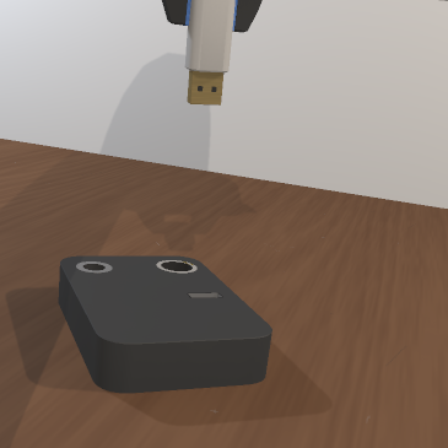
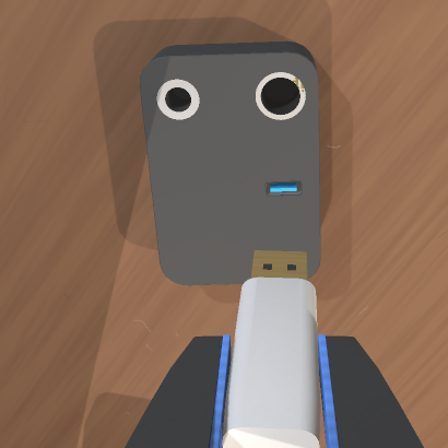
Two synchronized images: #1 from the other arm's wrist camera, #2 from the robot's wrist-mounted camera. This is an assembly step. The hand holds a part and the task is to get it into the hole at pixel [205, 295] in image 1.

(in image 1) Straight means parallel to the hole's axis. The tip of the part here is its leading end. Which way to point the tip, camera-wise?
Toward the camera.

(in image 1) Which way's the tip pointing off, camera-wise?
Away from the camera.

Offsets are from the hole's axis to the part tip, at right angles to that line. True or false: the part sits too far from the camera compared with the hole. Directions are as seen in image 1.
True

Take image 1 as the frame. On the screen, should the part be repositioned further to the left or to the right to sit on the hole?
It should be repositioned further to the right.
